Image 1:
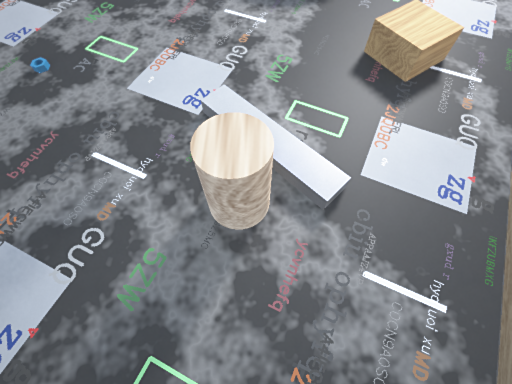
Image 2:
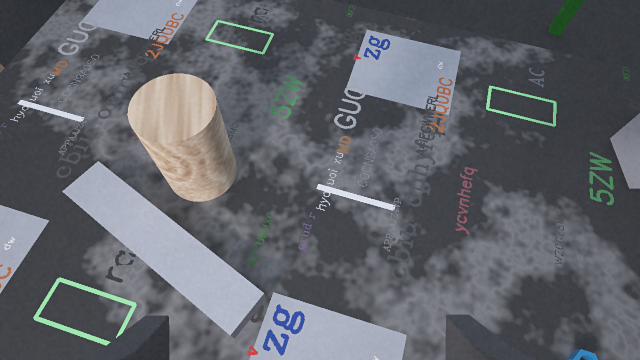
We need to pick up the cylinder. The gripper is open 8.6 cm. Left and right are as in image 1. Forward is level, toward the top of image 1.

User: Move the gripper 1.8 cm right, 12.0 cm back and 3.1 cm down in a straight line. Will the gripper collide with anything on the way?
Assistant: Yes.
